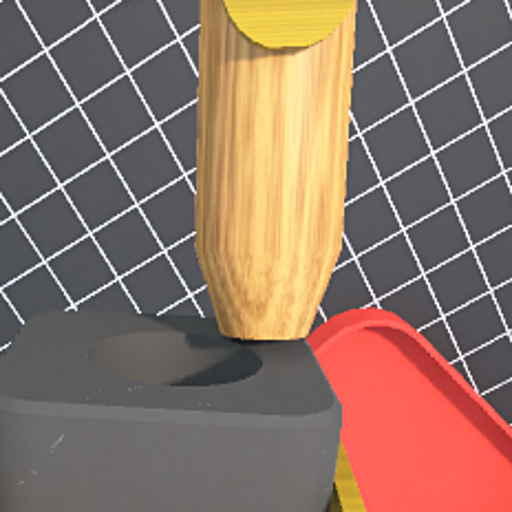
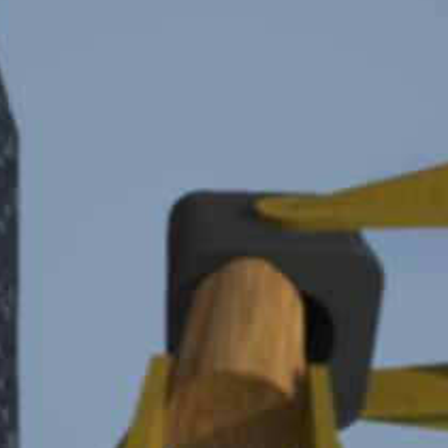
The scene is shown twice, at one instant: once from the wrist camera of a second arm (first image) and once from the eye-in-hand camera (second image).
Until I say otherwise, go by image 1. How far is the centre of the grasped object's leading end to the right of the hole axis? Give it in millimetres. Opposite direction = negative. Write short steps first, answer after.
Tip at (263, 333), hole at (174, 356)
Gap along the axis ≈ 1.9 mm
Pushed straight in, it lands at (262, 346)
Its miss has a component of 86.6 px right
Scale that way ≈ 7.25 px/mm
Offset = 86.6 / 7.25 = 11.9 mm
Final answer: 11.9
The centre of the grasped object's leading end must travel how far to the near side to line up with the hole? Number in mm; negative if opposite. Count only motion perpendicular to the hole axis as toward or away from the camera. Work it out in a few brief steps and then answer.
Image 1: tip at (263, 333), hole at (174, 356)
Image 2: tip at (250, 286), hole at (278, 340)
Let g be the gap along the axis, d the offset away from image 1's camera, and s the offset to the right in image 1
s ≈ 12.0 mm
In image 1 it looks 3.9 mm out along the axis: 0.95 g + 0.31 d - 0.02 s = 3.9
In image 2 it looks -2.4 mm across the axis (right is positive): -0.92 d + 0.4 s = -2.4
Solving: g = 1.8 mm, d = 7.8 mm
Final answer: 7.8
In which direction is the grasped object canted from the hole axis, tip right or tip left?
right
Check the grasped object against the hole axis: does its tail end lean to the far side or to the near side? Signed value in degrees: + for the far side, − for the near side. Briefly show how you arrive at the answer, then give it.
If it were straight, the grasped object would be seen about 74° from end-on
It's seen about 82° from end-on
Its tail end leans 82 - 74 = 8° to the far side, so its tip points to the near side
Final answer: 8
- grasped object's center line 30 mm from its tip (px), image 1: (272, 111)
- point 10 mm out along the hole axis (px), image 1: (179, 283)
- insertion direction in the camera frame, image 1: [-0.04, 0.94, 0.35]
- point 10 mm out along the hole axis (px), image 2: (285, 363)
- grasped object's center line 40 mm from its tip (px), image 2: (236, 401)
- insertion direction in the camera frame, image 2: [-0.06, -0.46, 0.89]
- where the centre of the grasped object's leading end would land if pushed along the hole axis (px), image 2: (249, 282)
